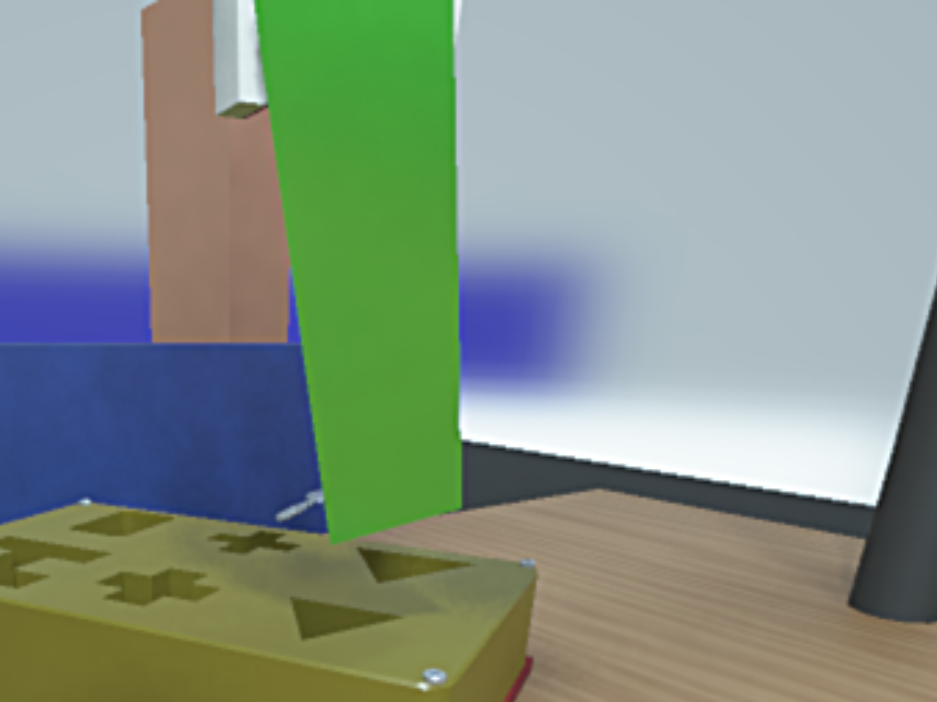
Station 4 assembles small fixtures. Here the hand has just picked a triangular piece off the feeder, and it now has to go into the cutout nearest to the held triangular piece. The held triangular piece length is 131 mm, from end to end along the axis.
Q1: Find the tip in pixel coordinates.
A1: (383, 507)
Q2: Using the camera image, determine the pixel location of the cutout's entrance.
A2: (332, 617)
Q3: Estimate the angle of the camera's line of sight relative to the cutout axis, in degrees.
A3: 71 degrees
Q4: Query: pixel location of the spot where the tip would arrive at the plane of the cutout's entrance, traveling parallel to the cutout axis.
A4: (374, 627)
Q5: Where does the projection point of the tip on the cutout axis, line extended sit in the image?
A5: (338, 500)
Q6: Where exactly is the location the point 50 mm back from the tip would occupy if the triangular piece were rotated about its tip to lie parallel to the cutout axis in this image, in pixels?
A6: (395, 336)
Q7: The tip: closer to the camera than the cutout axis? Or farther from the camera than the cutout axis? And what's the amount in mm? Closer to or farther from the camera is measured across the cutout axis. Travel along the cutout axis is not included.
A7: Unclear from this view: somewhere between 18.0 mm closer and 5.0 mm closer. I'd look again from closer, or from another side.
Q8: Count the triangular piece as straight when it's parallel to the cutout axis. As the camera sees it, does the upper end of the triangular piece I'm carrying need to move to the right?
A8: Yes
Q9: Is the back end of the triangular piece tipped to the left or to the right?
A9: left
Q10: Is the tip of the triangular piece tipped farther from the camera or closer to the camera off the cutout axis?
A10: farther
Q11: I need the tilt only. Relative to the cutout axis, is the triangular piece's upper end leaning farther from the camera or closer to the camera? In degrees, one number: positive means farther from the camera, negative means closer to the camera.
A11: -20
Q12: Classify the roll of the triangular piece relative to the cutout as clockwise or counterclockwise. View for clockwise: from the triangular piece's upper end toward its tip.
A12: clockwise
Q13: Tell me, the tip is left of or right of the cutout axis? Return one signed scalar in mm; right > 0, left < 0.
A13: 14.3
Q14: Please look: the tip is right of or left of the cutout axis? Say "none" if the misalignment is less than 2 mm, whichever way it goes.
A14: right
